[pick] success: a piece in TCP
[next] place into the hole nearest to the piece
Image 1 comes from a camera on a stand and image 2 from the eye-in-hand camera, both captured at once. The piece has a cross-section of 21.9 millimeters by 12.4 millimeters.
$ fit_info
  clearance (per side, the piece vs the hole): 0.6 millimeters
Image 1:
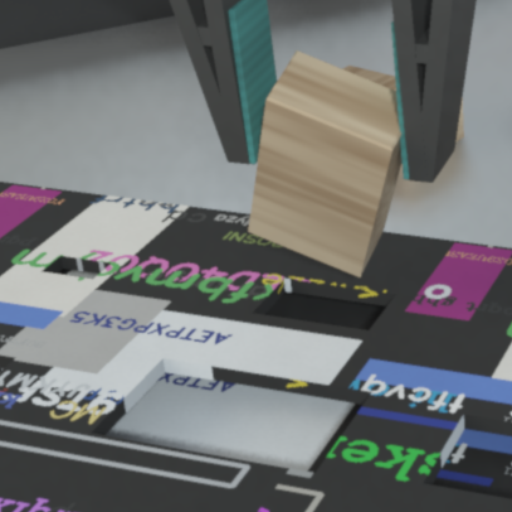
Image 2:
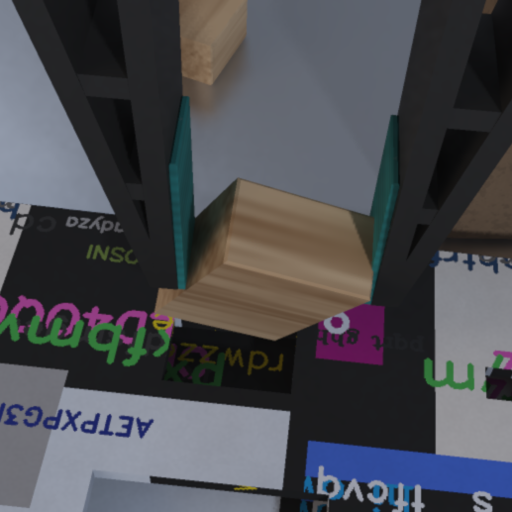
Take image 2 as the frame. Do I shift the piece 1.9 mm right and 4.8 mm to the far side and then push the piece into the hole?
No. That move goes the wrong way. Tilt the piece's top 18 degrees left and 23 degrees to the far side, pivoting on its tip. Turn it 2 degrees clockwise, as seen from its top. Move the piece 1.9 mm right and 4.8 mm to the near side. Then slide it straight in.
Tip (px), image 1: [317, 231]
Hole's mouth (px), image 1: [325, 303]
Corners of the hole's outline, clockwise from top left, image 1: [284, 278], [396, 294], [368, 330], [252, 313]
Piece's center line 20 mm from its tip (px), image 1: [330, 164]
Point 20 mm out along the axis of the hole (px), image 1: [315, 206]
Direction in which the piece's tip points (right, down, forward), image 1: [-0.24, 0.57, 0.79]
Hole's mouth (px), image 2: [231, 354]
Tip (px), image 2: [221, 293]
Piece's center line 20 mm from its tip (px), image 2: [261, 267]
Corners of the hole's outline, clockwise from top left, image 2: [174, 317], [297, 330], [290, 394], [161, 380]
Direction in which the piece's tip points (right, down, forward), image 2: [-0.41, 0.22, 0.89]
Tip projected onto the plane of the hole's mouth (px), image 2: [221, 332]
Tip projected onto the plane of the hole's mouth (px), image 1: [322, 289]
